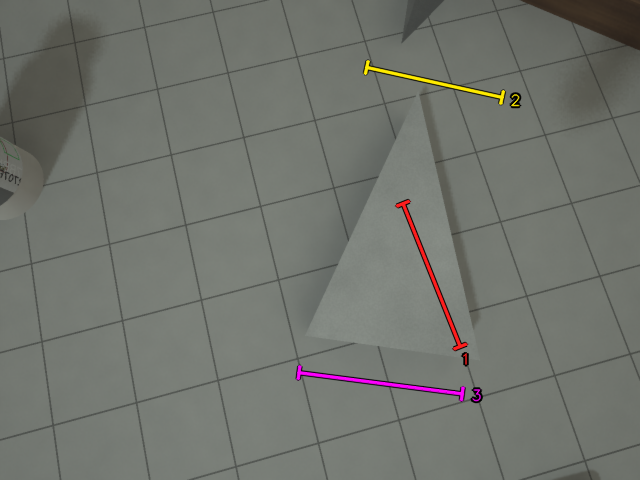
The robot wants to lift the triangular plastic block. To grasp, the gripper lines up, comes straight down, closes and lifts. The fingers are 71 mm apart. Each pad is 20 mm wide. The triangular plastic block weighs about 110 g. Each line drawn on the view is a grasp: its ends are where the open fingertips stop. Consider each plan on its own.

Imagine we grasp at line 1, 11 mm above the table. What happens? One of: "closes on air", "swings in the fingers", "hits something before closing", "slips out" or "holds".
hits something before closing

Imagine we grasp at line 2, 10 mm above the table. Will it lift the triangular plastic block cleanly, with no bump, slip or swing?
No.
